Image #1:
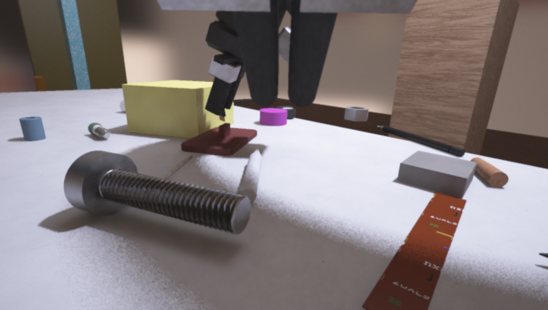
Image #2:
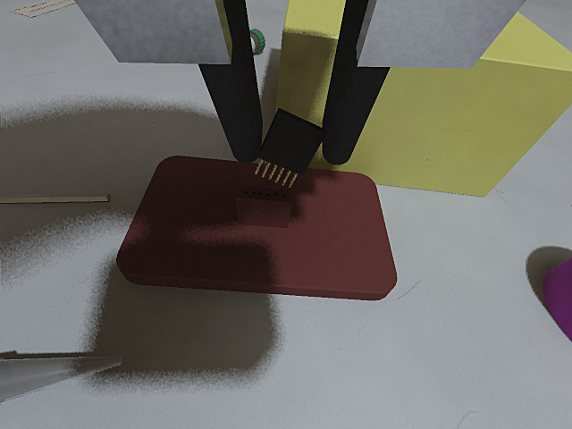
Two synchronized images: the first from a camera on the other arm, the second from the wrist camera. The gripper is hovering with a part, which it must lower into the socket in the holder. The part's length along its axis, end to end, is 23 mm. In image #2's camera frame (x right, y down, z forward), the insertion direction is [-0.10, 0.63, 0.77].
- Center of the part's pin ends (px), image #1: (222, 120)
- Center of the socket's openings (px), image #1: (224, 124)
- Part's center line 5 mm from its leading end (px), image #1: (221, 116)
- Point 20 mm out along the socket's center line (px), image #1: (224, 107)
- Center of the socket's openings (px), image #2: (265, 193)
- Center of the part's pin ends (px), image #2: (272, 180)
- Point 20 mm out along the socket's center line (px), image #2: (268, 147)
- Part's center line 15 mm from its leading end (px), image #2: (291, 142)
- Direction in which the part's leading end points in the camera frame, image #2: [-0.43, 0.75, 0.50]
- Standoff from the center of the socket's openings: 3.4 mm
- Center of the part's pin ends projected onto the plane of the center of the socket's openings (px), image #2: (272, 187)
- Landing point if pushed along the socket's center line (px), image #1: (222, 123)
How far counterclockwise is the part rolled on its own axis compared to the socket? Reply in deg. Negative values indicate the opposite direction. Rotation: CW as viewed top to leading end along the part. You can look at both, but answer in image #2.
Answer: 0
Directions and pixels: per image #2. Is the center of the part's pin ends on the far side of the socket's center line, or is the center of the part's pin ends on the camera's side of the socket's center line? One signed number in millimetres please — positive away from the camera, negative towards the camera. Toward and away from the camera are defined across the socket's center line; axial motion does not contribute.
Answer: 3.3
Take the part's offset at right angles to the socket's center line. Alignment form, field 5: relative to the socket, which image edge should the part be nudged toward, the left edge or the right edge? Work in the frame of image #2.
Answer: Left edge
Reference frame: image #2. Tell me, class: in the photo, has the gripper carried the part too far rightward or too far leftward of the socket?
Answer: It has carried it too far rightward.
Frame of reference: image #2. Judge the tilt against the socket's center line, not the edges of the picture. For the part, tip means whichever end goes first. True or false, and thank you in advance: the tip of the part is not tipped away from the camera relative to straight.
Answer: True
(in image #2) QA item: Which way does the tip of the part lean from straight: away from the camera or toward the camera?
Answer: The tip leans 17° toward the camera.
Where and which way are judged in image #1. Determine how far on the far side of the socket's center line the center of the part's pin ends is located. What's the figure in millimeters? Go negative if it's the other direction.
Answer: 3.4
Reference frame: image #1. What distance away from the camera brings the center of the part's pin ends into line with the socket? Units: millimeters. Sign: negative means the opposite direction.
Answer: -3.4
